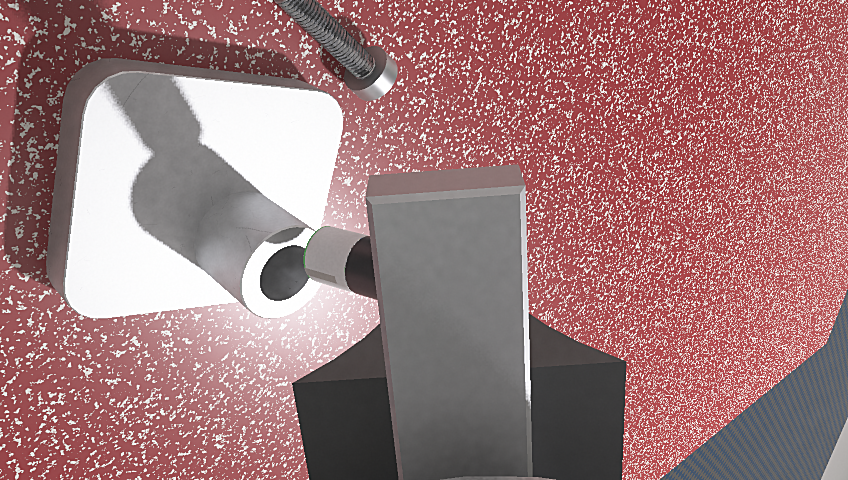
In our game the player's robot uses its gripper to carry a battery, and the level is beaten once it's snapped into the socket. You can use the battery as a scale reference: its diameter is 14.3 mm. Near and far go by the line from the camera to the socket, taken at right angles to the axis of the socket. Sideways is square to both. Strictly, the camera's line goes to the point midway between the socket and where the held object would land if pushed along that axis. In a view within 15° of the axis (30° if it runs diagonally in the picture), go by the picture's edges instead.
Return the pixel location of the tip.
[322, 253]
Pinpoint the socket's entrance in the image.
[286, 273]
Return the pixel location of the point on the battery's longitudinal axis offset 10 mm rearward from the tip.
[353, 261]
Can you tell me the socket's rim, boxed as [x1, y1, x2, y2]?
[259, 245, 312, 301]
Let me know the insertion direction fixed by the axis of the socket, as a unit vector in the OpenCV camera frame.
[-0.66, -0.40, 0.64]
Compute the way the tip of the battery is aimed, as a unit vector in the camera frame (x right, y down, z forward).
[-0.81, -0.19, 0.56]
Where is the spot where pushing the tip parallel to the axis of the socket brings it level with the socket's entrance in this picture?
[302, 239]
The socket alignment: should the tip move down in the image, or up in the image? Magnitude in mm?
9.4 mm down
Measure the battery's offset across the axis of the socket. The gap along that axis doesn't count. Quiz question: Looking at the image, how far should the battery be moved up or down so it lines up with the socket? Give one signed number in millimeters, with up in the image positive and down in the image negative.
-9.4 mm
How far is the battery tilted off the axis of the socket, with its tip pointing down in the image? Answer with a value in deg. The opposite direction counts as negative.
15
